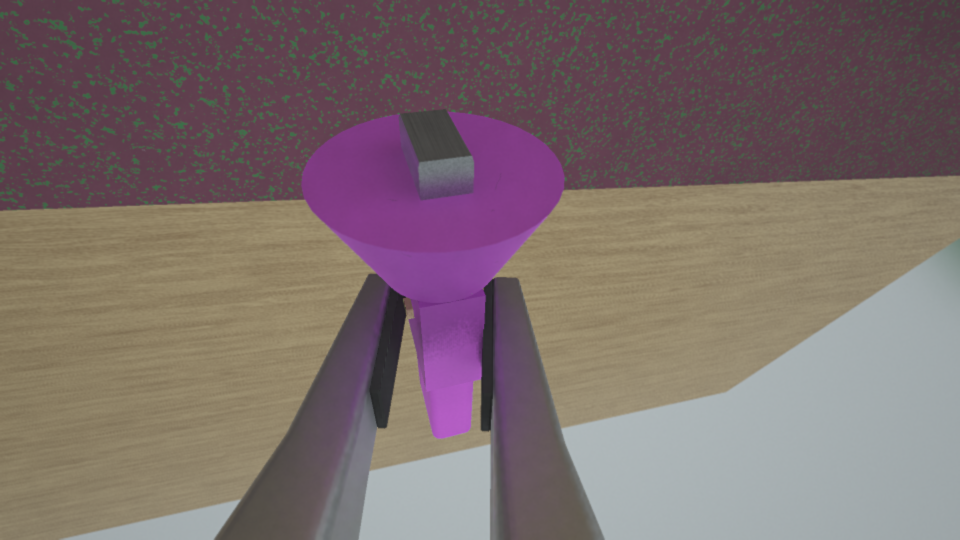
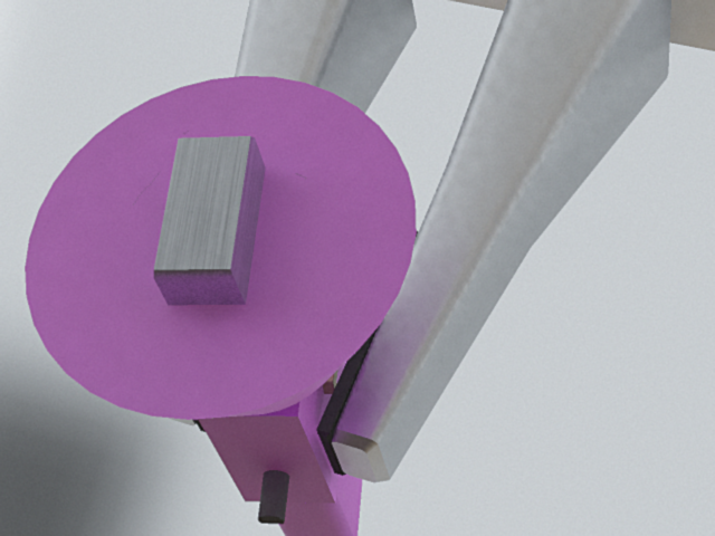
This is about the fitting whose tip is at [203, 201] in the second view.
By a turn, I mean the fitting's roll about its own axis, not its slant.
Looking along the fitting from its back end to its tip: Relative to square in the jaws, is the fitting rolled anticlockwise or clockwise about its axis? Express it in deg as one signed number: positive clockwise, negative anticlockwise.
17.3
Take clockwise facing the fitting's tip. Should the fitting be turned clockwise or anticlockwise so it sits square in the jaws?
clockwise
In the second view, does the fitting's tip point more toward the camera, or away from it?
toward
